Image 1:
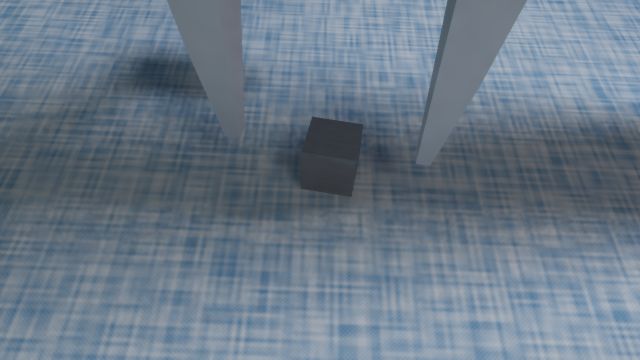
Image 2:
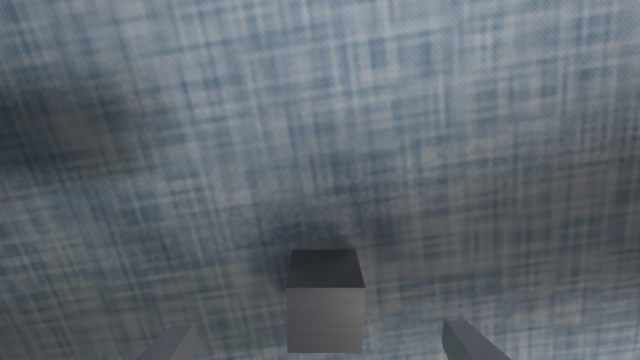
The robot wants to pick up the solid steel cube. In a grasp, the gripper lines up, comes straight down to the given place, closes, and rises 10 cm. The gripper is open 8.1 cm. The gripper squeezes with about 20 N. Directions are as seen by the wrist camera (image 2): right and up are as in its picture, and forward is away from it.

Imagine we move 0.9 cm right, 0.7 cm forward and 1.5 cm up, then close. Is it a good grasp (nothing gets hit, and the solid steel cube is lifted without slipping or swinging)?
Yes.
